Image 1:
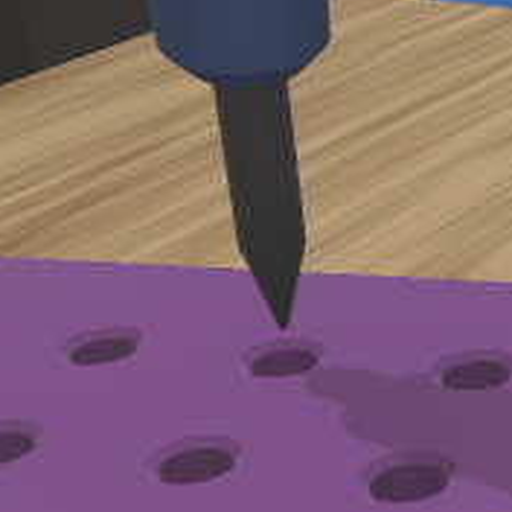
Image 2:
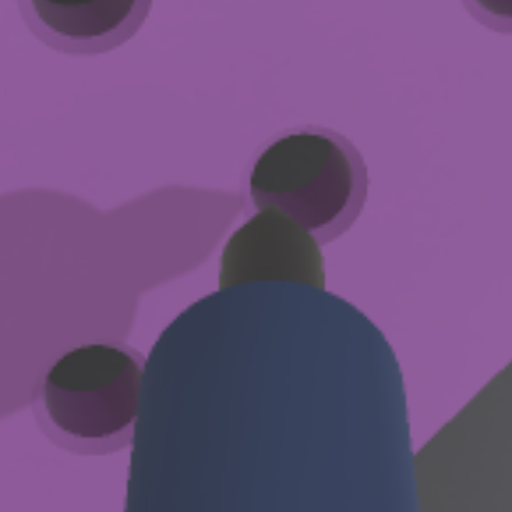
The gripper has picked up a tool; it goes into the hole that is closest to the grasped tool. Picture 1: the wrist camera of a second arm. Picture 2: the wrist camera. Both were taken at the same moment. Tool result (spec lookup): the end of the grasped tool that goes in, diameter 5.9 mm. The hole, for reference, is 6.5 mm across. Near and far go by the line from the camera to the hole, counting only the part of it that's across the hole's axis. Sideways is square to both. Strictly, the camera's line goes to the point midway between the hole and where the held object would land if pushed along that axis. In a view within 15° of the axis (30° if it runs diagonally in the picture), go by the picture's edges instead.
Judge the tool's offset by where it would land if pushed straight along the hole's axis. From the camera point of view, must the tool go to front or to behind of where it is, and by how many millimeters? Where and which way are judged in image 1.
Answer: To behind, 2.7 mm

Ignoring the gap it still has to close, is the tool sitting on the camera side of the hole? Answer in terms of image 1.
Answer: Yes

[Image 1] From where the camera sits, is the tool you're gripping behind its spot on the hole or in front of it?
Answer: In front

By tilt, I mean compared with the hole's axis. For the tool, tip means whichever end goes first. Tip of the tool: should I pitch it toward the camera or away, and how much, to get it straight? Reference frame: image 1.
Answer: Toward, 10°

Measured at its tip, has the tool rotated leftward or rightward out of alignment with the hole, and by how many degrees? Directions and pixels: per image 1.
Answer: Leftward, 3°

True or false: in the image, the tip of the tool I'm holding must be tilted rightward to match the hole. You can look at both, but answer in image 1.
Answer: True
